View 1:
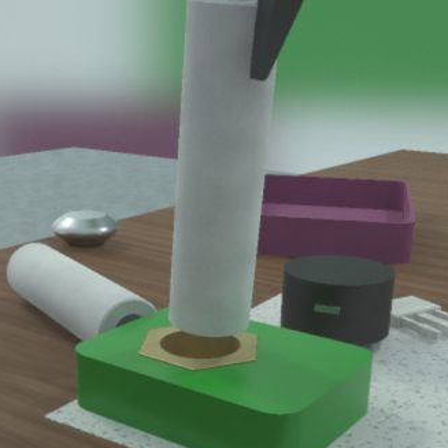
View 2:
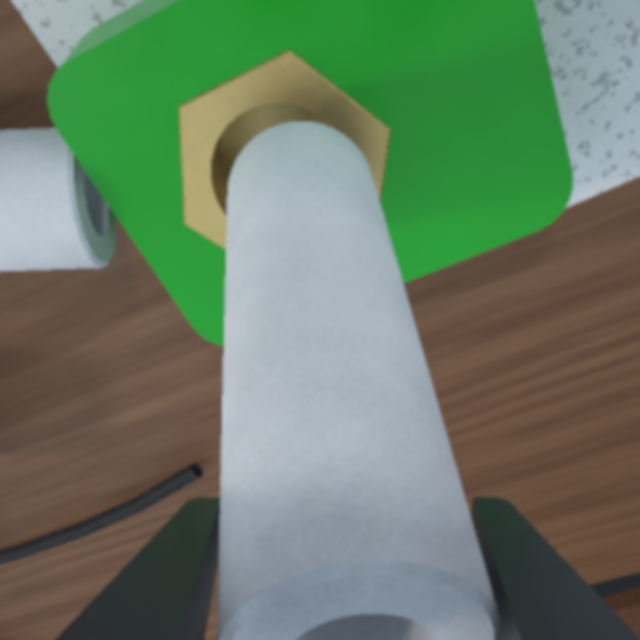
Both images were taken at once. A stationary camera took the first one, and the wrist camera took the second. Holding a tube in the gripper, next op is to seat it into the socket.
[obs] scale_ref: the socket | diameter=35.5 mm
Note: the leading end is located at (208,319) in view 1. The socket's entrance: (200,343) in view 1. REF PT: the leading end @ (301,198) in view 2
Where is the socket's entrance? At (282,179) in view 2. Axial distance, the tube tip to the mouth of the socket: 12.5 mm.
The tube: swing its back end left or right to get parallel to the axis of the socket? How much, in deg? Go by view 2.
5° left
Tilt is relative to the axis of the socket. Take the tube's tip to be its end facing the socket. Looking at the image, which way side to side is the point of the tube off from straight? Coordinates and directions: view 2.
Left
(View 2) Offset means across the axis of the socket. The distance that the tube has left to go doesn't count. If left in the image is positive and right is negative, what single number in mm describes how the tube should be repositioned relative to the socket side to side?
+5 mm
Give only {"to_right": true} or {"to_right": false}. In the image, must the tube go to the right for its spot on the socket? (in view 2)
{"to_right": false}
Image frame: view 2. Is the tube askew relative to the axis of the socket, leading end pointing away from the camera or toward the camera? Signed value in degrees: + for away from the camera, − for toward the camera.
+1
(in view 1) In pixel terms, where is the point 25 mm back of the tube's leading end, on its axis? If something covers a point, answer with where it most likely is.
(213,264)
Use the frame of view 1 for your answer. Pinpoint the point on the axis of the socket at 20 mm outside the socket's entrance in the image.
(201,299)
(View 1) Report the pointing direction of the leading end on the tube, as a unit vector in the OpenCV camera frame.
[-0.07, 0.91, 0.42]
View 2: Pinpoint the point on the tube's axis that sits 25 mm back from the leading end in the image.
(308,250)
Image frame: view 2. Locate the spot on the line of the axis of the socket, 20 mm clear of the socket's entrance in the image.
(278,217)
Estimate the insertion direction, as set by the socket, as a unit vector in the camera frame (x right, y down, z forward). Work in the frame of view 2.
[-0.01, -0.72, 0.69]
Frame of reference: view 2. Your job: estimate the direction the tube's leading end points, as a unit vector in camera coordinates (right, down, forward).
[-0.10, -0.72, 0.69]
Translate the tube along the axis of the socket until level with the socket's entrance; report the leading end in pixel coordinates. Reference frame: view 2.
(303,175)
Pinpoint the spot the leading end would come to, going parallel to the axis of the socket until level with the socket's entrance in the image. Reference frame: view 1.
(208,346)
